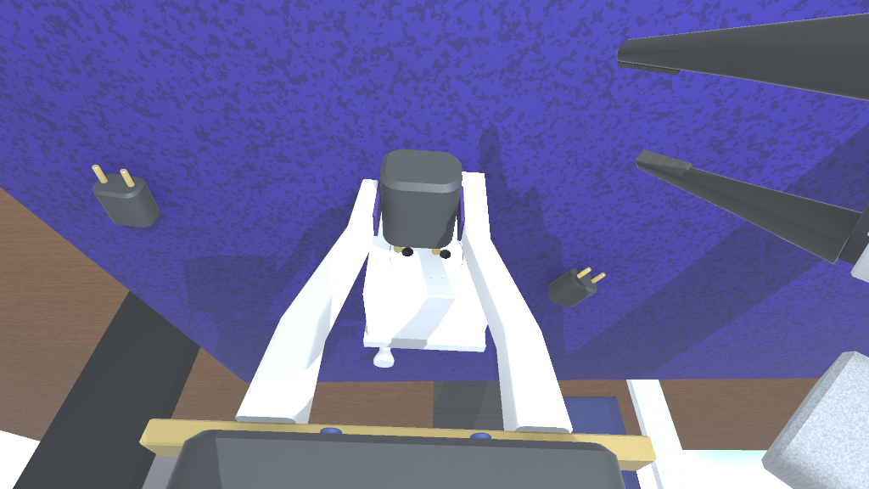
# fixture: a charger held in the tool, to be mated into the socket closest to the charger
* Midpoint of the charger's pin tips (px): (417, 251)
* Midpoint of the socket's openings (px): (426, 253)
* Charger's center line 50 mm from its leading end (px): (421, 176)
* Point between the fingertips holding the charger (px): (420, 194)
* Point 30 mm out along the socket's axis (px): (430, 212)
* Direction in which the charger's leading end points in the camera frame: [-0.07, 0.63, 0.77]
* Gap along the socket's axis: 0.2 mm
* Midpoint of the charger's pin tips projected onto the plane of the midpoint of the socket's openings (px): (417, 251)
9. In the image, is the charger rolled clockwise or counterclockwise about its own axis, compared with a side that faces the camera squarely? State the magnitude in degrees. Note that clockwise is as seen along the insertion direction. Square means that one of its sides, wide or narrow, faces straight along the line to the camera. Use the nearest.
0 degrees
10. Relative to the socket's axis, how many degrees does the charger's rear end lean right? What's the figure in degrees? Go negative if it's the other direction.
0
